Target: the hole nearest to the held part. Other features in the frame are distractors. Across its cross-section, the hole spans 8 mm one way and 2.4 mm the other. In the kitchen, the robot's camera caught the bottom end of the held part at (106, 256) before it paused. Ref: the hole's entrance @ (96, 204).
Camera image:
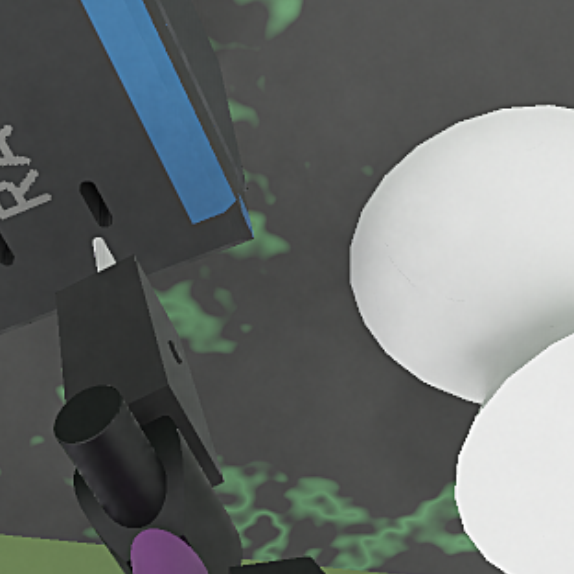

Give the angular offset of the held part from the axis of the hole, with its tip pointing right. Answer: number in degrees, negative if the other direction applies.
-8

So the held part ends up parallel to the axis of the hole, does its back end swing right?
No

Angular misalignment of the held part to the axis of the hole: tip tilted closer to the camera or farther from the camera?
Farther

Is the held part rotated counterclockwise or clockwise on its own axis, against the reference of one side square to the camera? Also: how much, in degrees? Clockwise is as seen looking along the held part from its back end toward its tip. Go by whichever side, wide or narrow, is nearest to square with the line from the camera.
Counterclockwise, 16°

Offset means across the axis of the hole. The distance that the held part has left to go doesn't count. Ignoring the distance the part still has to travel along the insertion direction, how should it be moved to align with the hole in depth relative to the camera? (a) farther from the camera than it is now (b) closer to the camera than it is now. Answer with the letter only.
b

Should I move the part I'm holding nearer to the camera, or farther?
I should move it nearer.
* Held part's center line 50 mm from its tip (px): (168, 554)
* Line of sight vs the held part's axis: 30°
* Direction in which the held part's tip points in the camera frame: [-0.14, -0.35, 0.93]
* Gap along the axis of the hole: 6.6 mm
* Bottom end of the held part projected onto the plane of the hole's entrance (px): (108, 231)
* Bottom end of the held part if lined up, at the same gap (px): (93, 229)
